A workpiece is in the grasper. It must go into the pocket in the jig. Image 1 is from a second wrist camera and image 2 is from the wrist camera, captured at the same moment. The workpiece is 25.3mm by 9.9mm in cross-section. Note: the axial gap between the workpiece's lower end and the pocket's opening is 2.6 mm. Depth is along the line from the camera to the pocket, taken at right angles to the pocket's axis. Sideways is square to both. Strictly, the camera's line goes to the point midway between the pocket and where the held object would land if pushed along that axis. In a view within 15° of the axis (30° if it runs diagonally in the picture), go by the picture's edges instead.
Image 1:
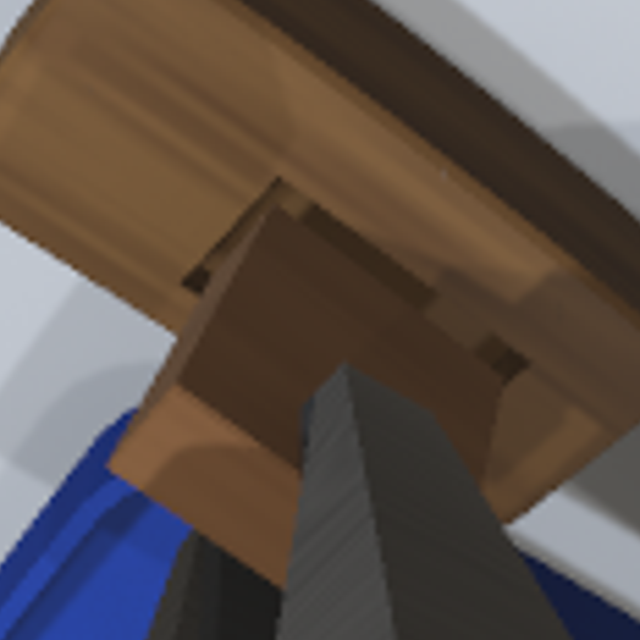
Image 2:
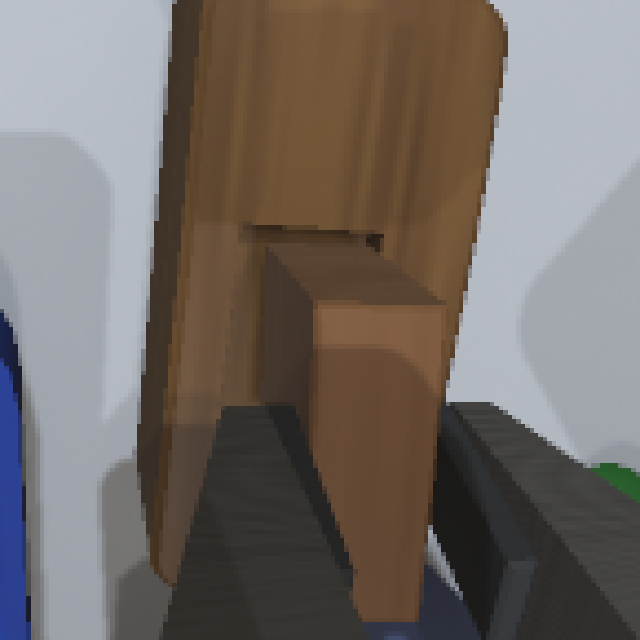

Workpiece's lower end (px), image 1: (358, 324)
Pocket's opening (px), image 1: (358, 322)
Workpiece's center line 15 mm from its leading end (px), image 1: (322, 419)
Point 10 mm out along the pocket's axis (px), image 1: (357, 389)
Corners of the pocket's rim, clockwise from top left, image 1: (278, 175), (532, 363), (428, 452), (179, 284)
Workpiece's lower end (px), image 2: (311, 371)
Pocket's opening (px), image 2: (293, 368)
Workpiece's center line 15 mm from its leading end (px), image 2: (338, 416)
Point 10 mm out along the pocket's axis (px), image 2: (314, 414)
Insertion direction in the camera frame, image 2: [-0.03, -0.46, 0.89]
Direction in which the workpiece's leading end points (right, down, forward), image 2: [0.03, -0.30, 0.95]
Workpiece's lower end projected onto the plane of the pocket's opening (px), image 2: (305, 360)
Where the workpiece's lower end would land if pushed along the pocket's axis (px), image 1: (359, 308)
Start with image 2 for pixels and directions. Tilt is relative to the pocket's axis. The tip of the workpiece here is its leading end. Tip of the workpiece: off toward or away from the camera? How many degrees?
Away, 11°
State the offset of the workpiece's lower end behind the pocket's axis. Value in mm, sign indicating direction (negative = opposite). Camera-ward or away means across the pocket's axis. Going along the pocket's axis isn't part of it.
-0.2
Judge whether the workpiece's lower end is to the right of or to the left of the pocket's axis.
Right
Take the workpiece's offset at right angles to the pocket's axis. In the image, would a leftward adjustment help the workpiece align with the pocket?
Yes
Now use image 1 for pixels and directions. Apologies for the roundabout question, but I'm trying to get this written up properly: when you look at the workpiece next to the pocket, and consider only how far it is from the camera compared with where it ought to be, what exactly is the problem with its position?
It's too close to the camera
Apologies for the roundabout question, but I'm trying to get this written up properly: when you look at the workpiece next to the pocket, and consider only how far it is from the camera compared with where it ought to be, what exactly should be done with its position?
Move it farther from the camera
